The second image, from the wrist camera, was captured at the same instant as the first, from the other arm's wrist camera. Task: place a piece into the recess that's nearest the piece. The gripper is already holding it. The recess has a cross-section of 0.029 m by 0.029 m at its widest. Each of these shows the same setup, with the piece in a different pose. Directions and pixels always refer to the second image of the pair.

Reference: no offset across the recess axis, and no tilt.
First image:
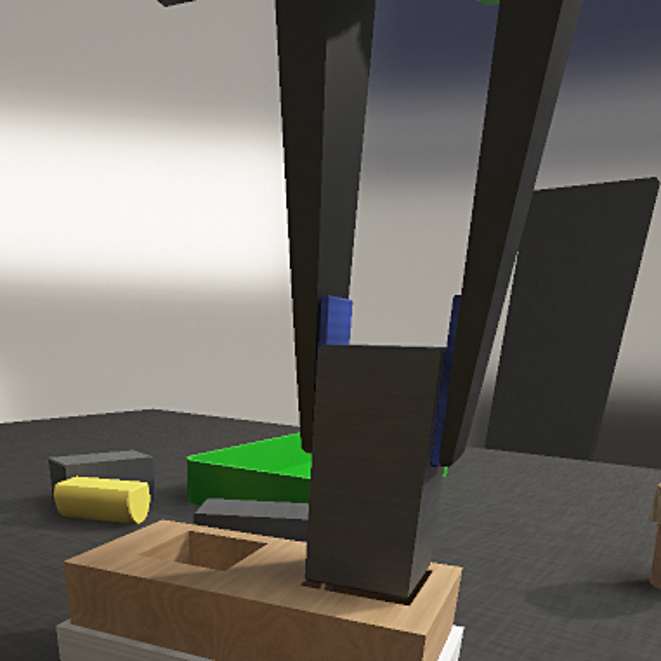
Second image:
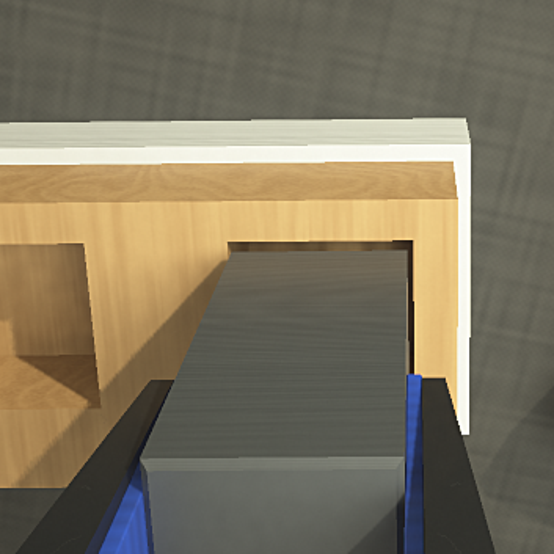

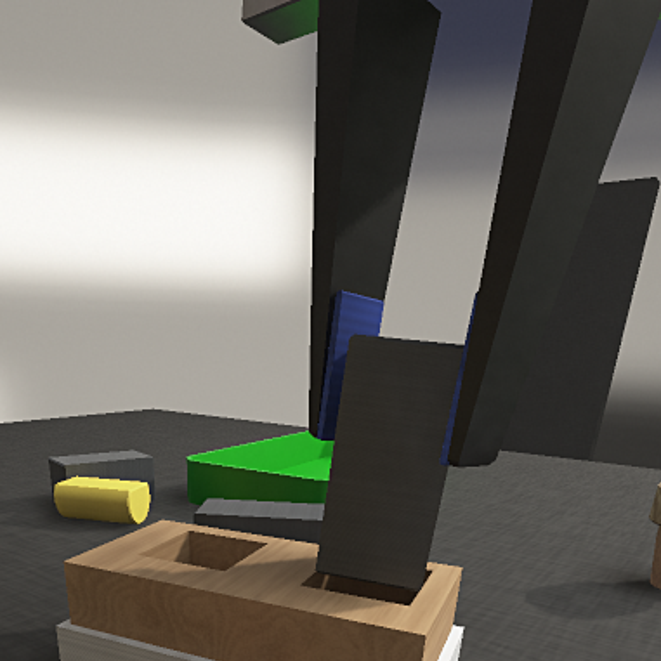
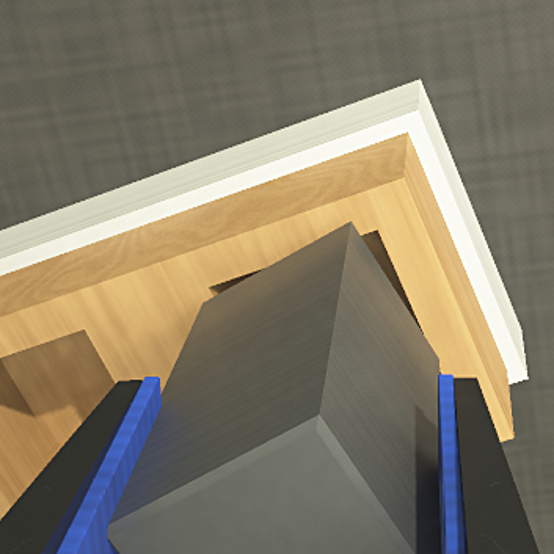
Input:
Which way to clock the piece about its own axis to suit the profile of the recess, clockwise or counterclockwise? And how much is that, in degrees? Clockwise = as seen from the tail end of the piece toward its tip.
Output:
clockwise, 9°
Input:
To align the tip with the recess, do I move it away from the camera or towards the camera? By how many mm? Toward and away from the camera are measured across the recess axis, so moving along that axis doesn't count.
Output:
away, 1.9 mm
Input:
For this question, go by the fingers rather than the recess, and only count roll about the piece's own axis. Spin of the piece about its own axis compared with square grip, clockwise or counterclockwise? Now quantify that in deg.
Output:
counterclockwise, 30°
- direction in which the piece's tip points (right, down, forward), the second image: [0.00, -0.27, 0.96]

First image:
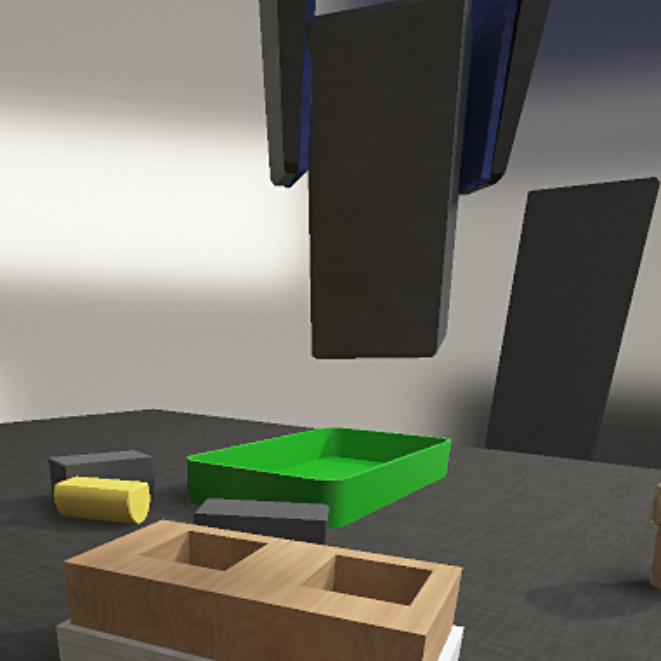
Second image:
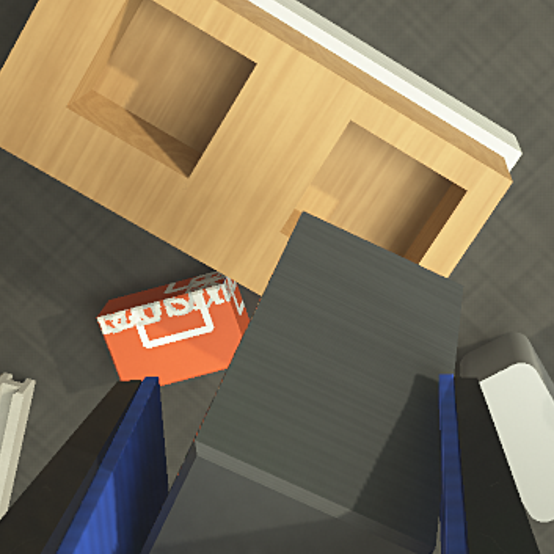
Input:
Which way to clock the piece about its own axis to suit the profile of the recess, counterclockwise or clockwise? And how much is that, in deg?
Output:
clockwise, 7°
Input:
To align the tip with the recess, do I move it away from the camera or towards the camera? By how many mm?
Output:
away, 1.7 mm
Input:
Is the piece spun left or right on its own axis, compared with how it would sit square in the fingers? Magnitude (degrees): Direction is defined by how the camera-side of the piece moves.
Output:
right, 26°
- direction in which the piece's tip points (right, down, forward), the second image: [0.10, -0.35, 0.93]
